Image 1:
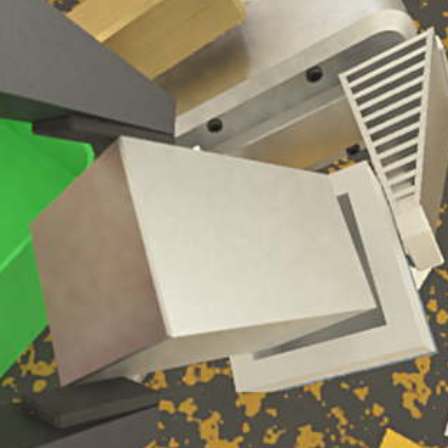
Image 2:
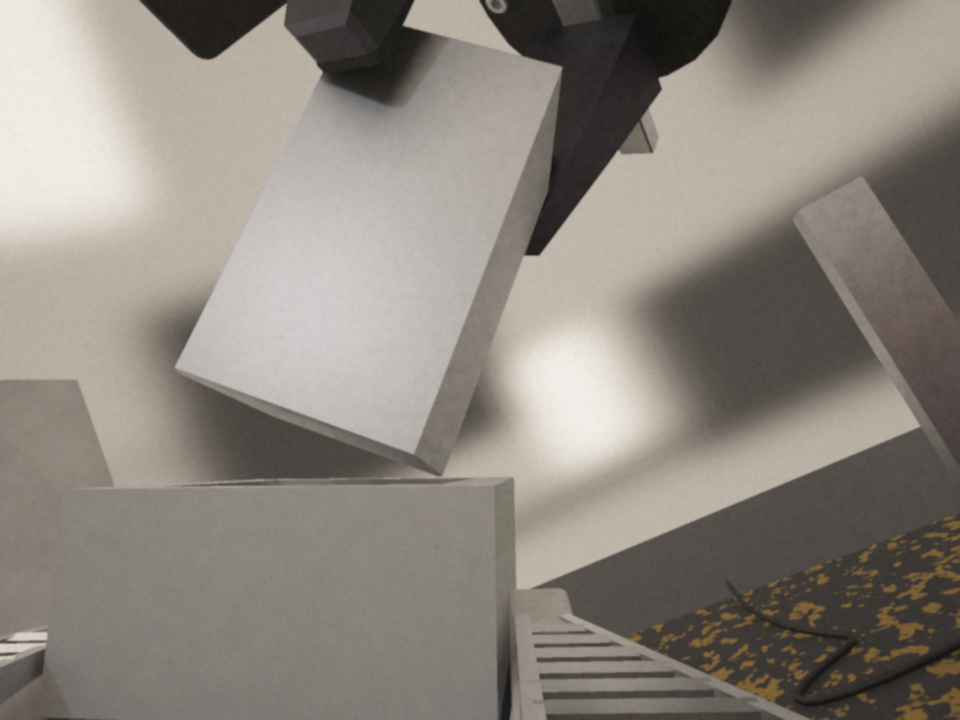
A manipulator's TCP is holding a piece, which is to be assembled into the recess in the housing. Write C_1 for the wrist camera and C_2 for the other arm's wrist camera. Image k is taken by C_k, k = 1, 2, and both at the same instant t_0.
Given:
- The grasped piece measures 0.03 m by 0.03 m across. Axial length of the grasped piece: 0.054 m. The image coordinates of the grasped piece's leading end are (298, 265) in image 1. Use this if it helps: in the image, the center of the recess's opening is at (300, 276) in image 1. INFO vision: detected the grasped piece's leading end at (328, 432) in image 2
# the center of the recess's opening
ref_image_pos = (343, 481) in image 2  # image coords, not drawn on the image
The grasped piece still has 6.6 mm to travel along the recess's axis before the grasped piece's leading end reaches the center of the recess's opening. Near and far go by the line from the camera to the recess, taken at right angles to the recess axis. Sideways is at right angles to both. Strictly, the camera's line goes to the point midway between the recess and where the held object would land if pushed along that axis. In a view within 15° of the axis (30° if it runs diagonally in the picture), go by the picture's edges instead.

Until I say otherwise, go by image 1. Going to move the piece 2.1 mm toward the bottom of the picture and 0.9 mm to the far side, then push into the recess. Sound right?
No. Tilt the piece's rear end 18° toward the top of the picture and 10° to the near side, pivoting on its tip. Twist it 2° clockwise, as seen from its rear end. Then make that move, and slide it straight in.
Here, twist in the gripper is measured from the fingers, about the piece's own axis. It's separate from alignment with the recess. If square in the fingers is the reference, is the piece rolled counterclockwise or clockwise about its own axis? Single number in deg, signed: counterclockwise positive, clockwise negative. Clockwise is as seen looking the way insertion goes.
+28
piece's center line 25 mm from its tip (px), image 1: (221, 267)
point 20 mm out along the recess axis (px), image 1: (268, 259)
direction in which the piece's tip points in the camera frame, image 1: [0.68, 0.00, 0.73]
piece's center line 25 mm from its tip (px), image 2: (395, 272)
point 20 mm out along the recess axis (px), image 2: (347, 337)
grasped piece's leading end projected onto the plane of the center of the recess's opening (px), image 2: (326, 481)
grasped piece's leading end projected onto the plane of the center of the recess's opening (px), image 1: (308, 271)
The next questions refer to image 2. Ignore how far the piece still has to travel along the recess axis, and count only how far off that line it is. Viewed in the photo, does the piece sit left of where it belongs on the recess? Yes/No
Yes
